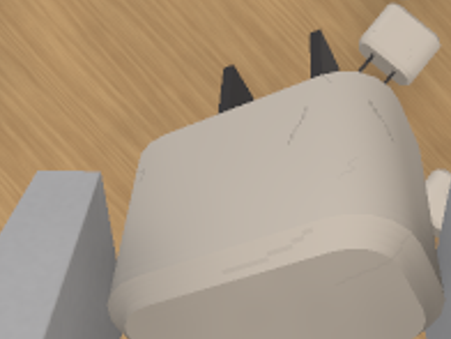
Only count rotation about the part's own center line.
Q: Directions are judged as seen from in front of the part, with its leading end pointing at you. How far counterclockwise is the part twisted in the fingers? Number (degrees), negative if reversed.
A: -26

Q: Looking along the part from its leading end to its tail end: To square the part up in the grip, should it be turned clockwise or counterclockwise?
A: Counterclockwise

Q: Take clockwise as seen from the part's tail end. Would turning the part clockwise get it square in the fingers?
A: Yes
